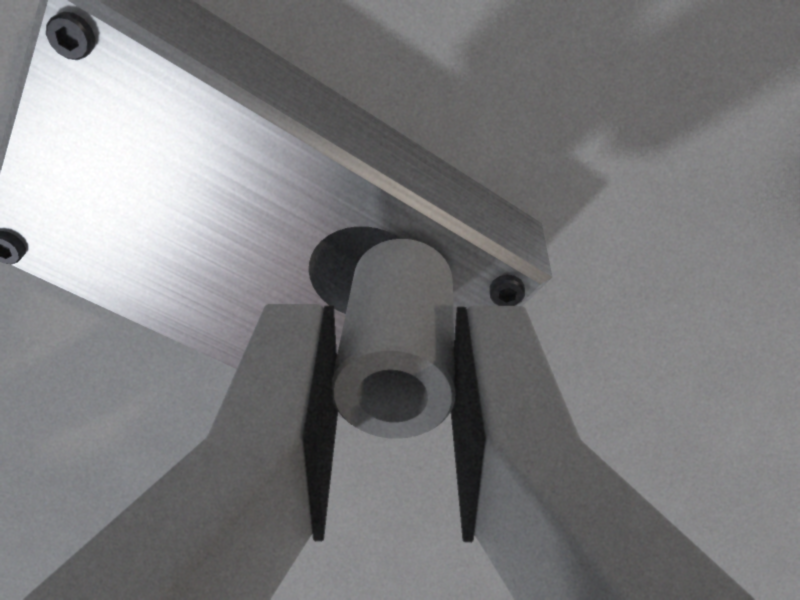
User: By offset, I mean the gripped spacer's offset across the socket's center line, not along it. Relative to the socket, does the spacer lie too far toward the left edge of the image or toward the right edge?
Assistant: It lies too far toward the right edge.

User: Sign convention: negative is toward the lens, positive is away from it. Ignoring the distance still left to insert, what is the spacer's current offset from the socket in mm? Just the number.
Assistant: -1

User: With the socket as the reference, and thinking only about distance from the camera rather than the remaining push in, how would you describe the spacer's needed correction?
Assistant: Further from the camera

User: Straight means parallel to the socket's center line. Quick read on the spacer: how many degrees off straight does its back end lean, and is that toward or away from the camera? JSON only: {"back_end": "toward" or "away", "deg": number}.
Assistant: {"back_end": "toward", "deg": 5}

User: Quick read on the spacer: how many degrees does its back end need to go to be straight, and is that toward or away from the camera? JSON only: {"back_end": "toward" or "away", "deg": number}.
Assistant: {"back_end": "away", "deg": 5}
